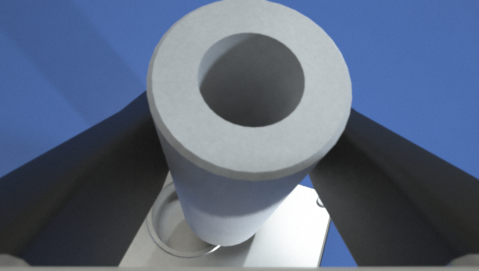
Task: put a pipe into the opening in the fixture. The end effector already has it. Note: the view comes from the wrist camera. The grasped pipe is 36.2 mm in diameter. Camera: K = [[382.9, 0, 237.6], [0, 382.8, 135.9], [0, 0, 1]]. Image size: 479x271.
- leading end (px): [224, 202]
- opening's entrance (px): [191, 212]
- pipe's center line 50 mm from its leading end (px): [231, 169]
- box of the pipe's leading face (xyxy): [182, 162, 266, 246]
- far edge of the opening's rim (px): [183, 176]
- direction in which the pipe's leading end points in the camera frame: [-0.08, 0.36, 0.93]
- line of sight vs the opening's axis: 20°
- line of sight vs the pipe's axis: 12°
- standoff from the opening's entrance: 14.5 mm
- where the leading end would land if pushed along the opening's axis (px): [226, 213]
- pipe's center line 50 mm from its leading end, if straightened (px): [219, 148]
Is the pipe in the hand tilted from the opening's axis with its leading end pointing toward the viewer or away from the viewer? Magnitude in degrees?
away, 9°
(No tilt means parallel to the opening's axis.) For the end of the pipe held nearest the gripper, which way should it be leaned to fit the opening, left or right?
left
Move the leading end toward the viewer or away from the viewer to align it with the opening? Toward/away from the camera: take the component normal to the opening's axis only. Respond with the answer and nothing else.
away
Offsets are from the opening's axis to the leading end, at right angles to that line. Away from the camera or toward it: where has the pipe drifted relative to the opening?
Toward it
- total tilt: 9°
